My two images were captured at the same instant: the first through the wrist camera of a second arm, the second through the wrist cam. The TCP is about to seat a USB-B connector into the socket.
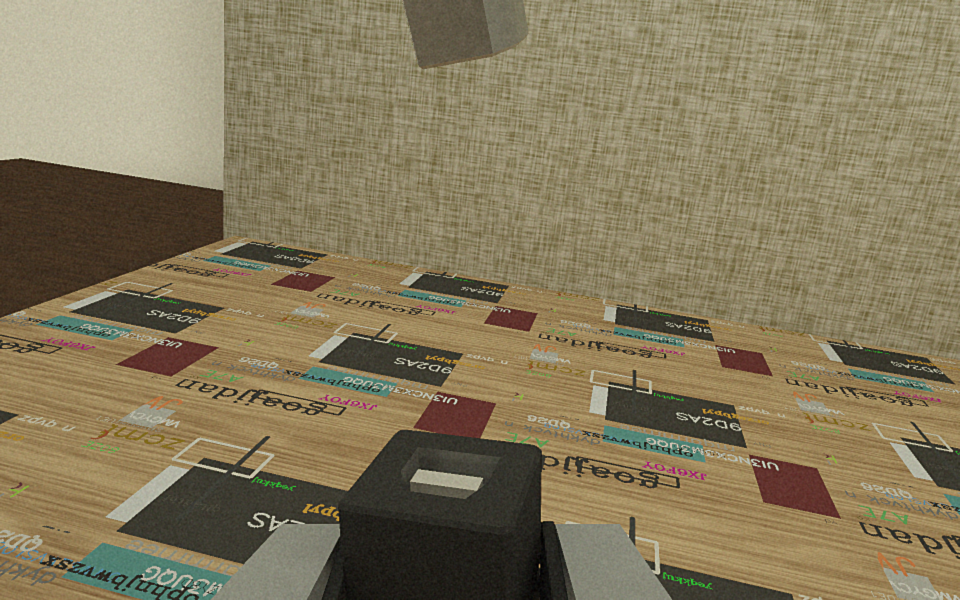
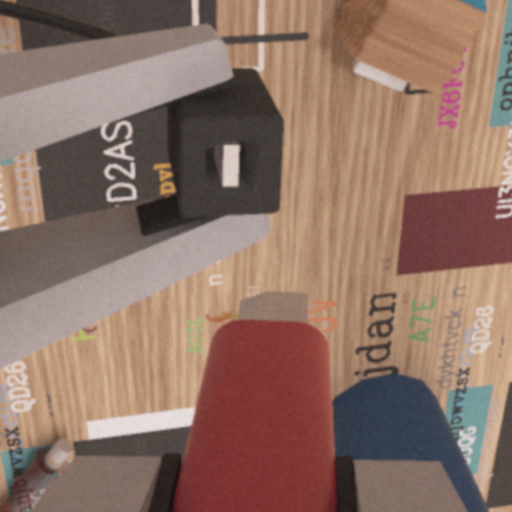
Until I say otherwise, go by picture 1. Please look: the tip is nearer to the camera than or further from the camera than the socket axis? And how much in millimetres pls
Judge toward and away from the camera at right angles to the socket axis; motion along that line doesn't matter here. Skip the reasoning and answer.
1.3 mm nearer
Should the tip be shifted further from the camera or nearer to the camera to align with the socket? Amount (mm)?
1.3 mm further
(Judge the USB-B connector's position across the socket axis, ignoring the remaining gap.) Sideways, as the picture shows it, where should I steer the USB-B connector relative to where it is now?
Further left
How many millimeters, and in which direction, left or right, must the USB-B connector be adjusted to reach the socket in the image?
2.7 mm, left
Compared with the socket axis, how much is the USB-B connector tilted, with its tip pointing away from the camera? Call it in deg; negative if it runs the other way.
+10
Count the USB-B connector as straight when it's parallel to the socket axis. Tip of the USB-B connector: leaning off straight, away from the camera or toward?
Away
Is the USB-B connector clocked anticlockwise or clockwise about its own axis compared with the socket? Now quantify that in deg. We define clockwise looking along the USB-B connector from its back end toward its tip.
0°
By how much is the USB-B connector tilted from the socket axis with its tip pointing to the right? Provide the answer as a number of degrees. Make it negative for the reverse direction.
+12
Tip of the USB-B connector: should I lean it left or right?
Left.
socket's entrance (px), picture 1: (446,472)
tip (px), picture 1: (469,54)
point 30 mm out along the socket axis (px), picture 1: (436,139)
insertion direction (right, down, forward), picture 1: [0.01, 0.96, 0.29]
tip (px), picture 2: (273,324)
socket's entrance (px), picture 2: (231,168)
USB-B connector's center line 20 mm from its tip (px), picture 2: (265,419)
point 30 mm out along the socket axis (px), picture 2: (268,272)
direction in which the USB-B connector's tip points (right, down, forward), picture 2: [0.01, -0.24, 0.97]
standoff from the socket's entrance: 36.3 mm
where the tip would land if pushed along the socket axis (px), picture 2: (228,186)
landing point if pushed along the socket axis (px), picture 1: (475,478)
